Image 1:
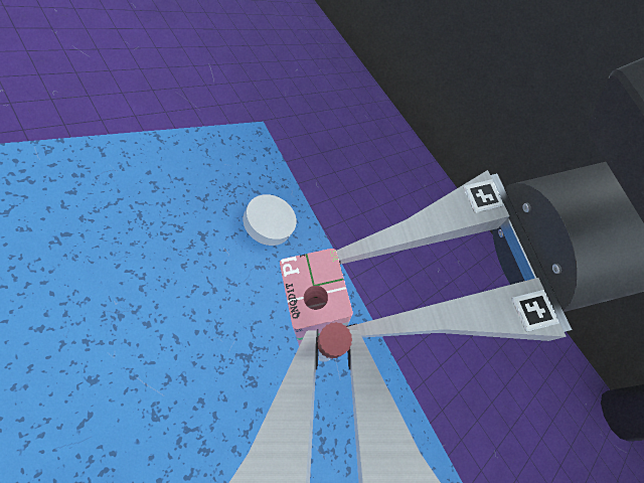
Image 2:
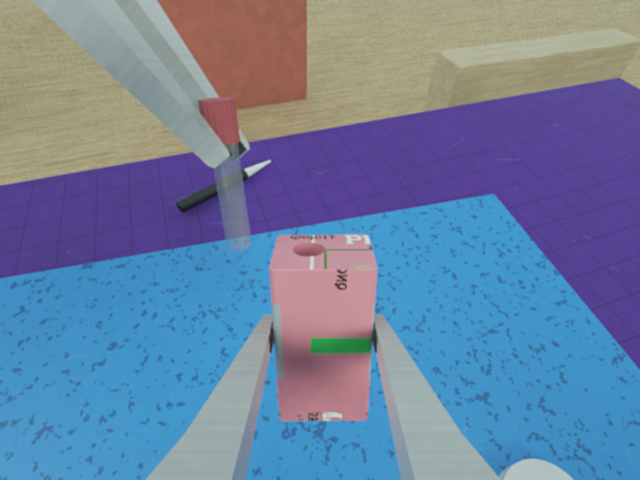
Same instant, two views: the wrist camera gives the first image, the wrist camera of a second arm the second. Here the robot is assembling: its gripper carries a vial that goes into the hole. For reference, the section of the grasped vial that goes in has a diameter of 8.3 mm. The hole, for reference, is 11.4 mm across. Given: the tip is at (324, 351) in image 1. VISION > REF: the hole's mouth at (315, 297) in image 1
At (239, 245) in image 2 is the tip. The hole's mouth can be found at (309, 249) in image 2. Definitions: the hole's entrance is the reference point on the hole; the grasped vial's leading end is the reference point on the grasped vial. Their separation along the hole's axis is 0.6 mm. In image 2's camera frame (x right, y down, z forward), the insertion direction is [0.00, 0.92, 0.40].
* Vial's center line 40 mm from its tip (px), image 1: (333, 341)
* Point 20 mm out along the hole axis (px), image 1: (315, 285)
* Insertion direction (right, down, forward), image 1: [-0.02, 0.39, 0.92]
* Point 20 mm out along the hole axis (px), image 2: (308, 193)
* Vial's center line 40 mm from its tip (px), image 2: (221, 128)
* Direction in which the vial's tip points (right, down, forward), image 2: [0.04, 0.89, 0.45]
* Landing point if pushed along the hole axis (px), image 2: (239, 247)
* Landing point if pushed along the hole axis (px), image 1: (324, 352)
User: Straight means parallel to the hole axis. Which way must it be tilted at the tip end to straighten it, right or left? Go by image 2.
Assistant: left
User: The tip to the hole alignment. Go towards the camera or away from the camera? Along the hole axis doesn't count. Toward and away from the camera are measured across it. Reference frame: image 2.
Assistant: Towards
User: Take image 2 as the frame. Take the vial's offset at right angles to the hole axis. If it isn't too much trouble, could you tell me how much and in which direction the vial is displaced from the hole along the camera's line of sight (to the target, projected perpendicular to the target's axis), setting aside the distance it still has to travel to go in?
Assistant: 5.3 mm away from the camera
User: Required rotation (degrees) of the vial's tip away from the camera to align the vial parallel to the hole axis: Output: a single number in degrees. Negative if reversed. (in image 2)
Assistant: -2
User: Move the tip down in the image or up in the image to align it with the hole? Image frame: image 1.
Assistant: Up
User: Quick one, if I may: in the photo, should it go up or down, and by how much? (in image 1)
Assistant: Up, 24.1 mm
